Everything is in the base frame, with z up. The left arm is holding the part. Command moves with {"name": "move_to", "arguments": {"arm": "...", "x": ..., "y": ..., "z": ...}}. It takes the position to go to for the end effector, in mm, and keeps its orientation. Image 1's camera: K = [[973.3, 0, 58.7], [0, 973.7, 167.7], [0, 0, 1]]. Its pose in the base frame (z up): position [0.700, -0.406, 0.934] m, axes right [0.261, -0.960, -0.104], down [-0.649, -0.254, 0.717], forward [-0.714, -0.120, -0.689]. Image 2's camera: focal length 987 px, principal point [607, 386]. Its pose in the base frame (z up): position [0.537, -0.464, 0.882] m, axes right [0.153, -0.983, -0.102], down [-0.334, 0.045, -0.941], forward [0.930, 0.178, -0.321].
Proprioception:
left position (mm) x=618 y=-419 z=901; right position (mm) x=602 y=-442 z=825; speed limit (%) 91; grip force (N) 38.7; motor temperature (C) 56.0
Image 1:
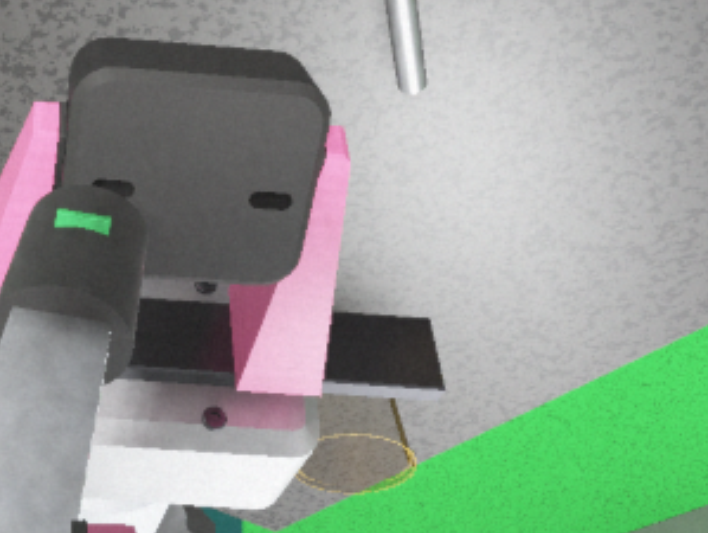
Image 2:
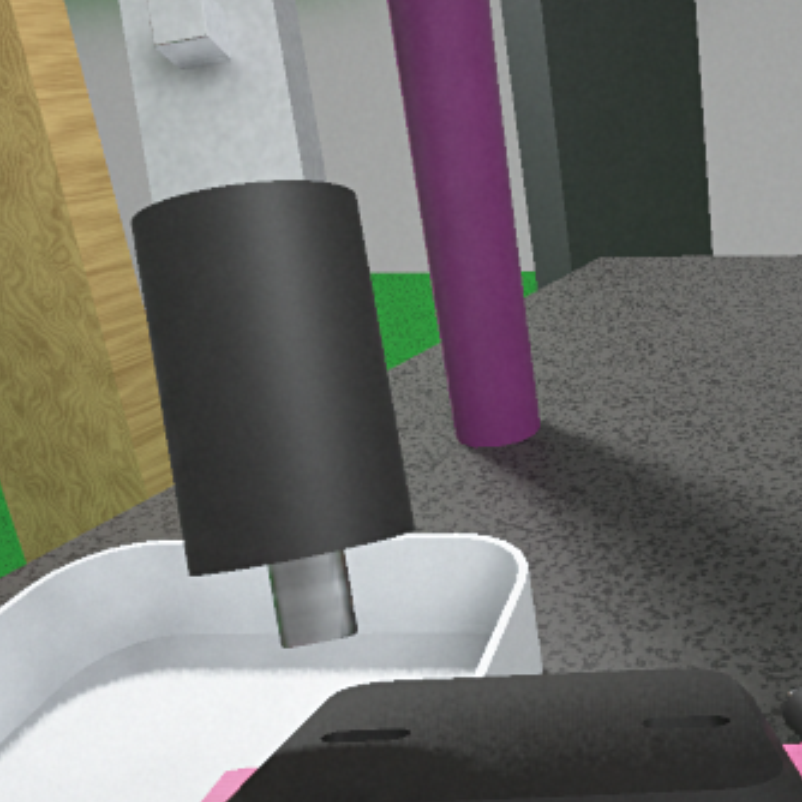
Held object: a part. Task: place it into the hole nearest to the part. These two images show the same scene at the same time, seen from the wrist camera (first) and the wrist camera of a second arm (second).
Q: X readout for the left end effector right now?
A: 618 mm

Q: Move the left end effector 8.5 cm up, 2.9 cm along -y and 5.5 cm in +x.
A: {"name": "move_to", "arguments": {"arm": "left", "x": 673, "y": -448, "z": 986}}
